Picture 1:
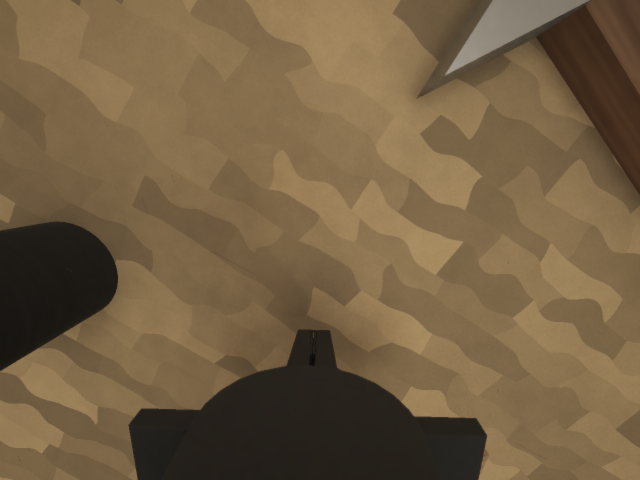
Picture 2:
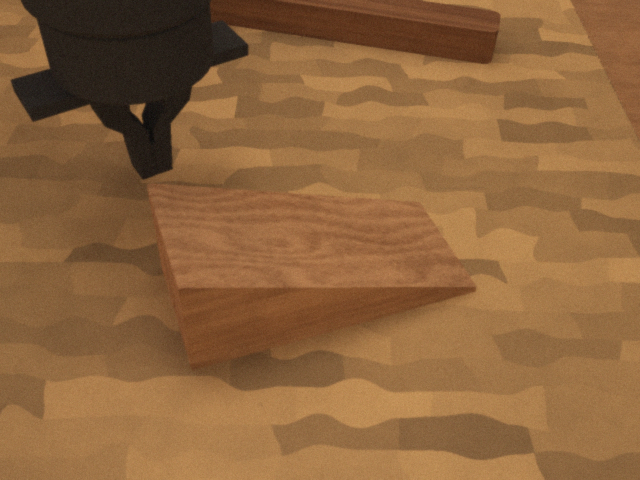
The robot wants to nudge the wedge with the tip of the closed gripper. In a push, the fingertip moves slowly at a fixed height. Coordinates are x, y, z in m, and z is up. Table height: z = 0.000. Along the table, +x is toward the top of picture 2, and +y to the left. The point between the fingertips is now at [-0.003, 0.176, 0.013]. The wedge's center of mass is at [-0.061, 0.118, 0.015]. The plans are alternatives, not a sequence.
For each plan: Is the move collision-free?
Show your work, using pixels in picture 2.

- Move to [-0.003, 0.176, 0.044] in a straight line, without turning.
Path of the gripper's tip: [152, 166] to [142, 107]
Height above the table: 0.013 m to 0.044 m
Nothing is in the way.
Answer: Yes

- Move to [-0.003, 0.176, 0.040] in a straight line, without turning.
Path of the gripper's tip: [152, 166] to [143, 115]
Height above the table: 0.013 m to 0.040 m
Nothing is in the way.
Answer: Yes

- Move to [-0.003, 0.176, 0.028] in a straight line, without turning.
Path of the gripper's tip: [152, 166] to [147, 138]
Height above the table: 0.013 m to 0.028 m
Nothing is in the way.
Answer: Yes
